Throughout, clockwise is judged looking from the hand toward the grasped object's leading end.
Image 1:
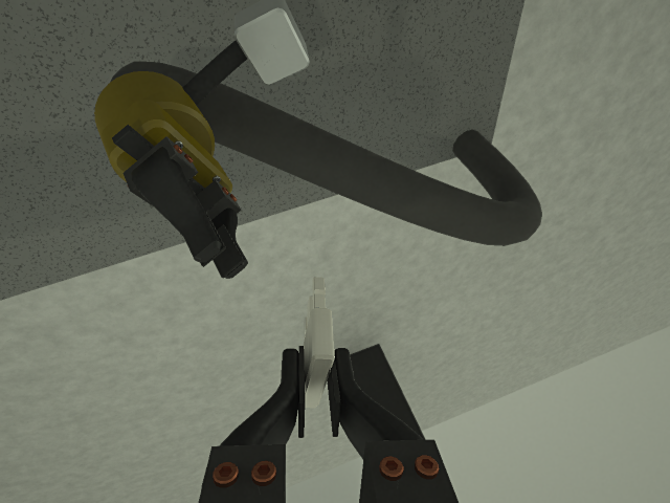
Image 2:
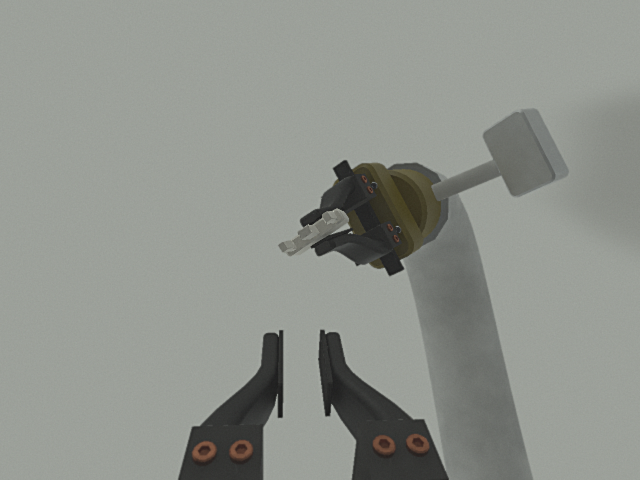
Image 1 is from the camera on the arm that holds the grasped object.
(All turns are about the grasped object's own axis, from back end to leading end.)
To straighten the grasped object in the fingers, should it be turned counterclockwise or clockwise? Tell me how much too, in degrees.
counterclockwise, 6 degrees
